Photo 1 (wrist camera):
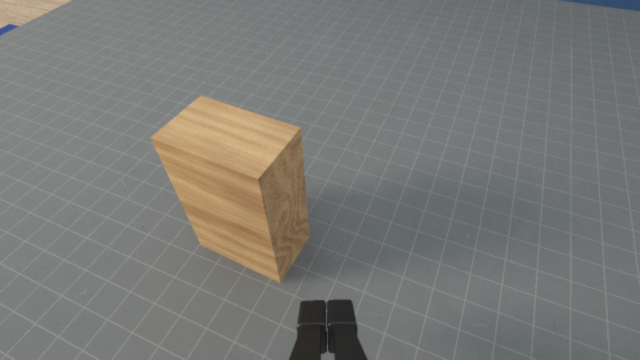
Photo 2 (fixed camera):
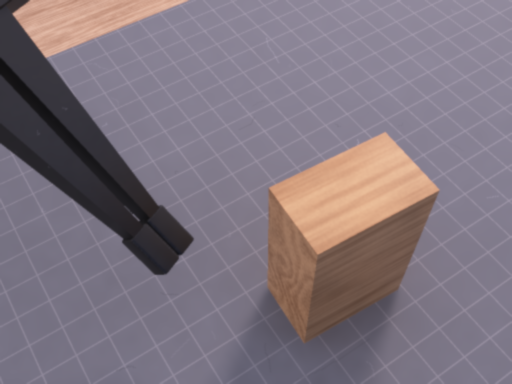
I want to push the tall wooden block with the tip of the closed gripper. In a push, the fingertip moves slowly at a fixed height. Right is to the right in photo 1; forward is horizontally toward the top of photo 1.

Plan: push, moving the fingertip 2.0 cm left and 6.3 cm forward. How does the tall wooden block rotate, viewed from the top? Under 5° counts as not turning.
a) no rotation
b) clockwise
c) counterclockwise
c
